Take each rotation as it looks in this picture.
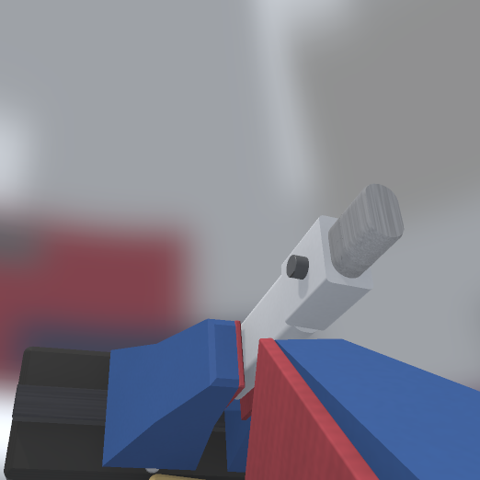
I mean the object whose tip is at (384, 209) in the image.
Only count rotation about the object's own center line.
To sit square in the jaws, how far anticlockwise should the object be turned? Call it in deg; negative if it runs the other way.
3

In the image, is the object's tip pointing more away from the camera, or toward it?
toward
